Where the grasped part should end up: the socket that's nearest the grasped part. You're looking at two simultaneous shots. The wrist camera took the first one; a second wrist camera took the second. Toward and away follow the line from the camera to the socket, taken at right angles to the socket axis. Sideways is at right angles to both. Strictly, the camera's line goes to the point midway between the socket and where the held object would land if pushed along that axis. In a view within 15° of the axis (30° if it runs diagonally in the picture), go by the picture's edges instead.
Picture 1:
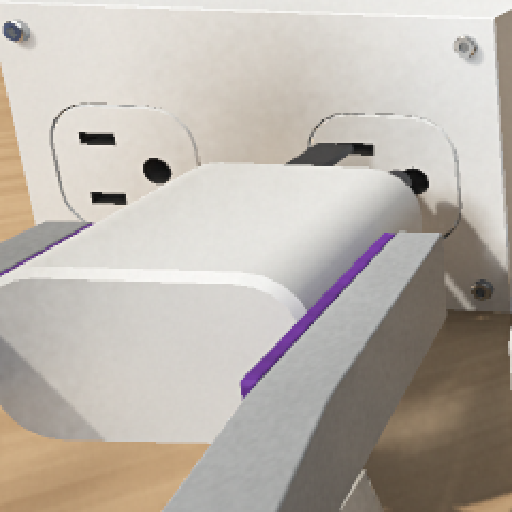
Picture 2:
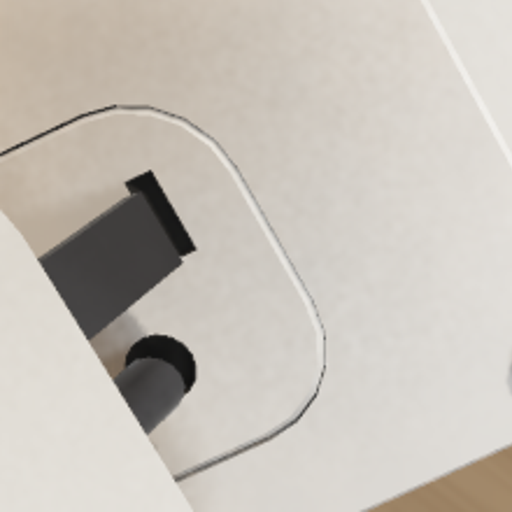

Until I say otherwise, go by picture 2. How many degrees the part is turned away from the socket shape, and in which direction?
2° clockwise

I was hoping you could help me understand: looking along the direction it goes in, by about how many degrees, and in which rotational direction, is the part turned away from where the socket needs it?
2° clockwise

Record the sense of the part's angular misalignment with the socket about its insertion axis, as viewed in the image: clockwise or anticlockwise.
clockwise

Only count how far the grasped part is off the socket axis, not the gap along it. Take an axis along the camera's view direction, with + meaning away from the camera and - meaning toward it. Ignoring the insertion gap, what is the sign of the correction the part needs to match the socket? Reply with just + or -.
+

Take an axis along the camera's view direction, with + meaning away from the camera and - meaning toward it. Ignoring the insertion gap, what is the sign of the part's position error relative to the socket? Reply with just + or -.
-

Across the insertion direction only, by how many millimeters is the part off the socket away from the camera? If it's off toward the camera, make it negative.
-2.9 mm

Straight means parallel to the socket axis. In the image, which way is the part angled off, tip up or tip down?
Tip up

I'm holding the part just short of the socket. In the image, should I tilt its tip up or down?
Down

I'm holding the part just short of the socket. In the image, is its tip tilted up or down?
Up
